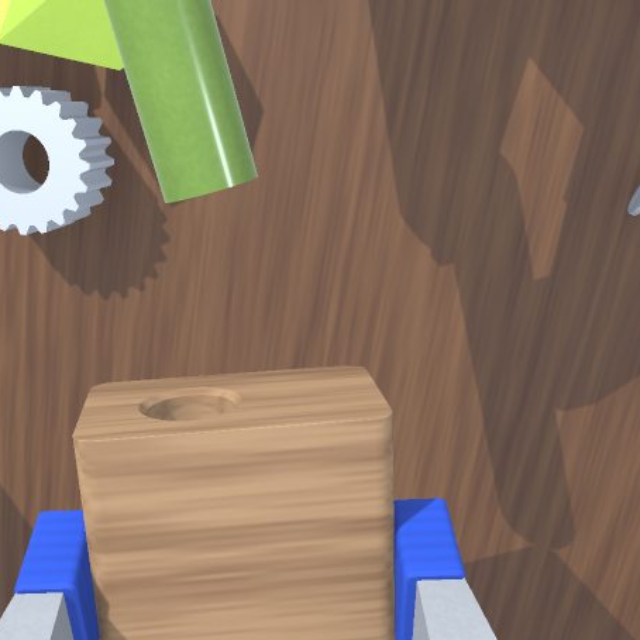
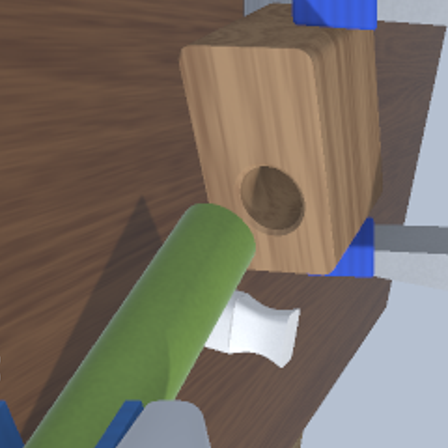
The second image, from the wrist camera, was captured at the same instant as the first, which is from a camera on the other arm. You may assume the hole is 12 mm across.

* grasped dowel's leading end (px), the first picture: (211, 189)
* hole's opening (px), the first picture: (190, 403)
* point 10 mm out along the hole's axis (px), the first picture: (183, 330)
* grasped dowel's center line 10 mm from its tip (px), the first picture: (187, 105)
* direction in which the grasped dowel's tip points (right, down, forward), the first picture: [0.26, 0.92, 0.31]
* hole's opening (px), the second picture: (269, 200)
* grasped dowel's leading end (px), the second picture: (219, 236)
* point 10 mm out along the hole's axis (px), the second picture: (250, 221)
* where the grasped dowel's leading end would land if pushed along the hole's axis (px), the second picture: (279, 174)
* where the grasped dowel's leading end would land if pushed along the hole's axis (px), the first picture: (227, 406)

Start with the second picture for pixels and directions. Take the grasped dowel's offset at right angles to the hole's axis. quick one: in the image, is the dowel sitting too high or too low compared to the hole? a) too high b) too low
a

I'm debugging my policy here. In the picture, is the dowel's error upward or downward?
Upward

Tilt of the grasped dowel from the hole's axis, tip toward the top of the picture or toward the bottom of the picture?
up

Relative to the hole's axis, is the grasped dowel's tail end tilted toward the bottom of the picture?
yes

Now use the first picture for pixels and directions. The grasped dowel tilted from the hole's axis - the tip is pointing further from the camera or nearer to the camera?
nearer

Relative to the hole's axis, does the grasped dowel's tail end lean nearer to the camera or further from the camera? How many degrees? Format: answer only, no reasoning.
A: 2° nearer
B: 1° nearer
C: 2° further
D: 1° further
C
